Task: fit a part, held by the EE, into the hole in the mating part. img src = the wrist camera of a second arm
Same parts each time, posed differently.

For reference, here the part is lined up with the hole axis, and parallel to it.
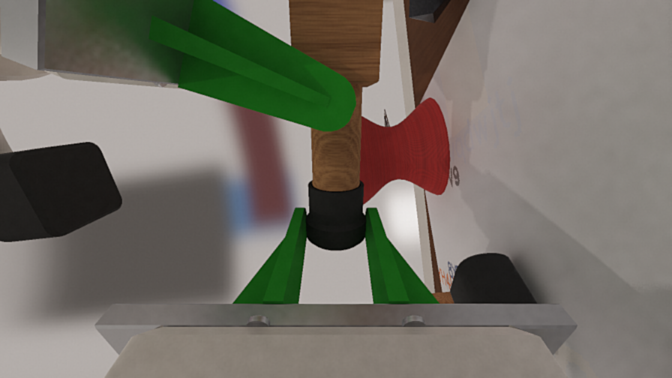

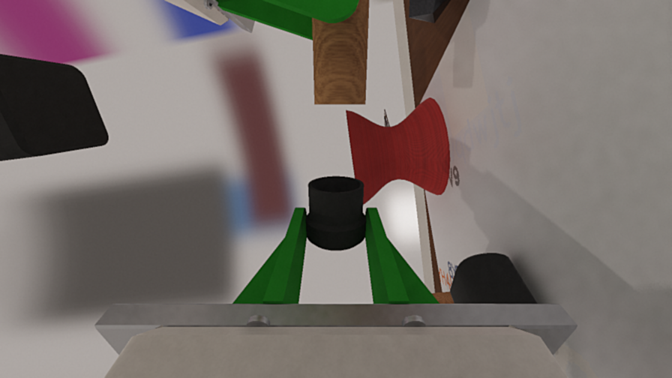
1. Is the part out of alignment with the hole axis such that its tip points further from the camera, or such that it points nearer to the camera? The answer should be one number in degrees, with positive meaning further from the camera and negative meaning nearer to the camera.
-1
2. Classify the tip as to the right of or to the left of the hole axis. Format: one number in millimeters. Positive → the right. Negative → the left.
1.4
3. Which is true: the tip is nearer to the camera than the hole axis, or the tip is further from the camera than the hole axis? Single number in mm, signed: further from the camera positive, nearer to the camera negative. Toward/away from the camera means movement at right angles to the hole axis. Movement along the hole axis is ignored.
1.4
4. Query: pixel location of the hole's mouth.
[335, 183]
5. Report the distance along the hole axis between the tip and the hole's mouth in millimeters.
30.1 mm
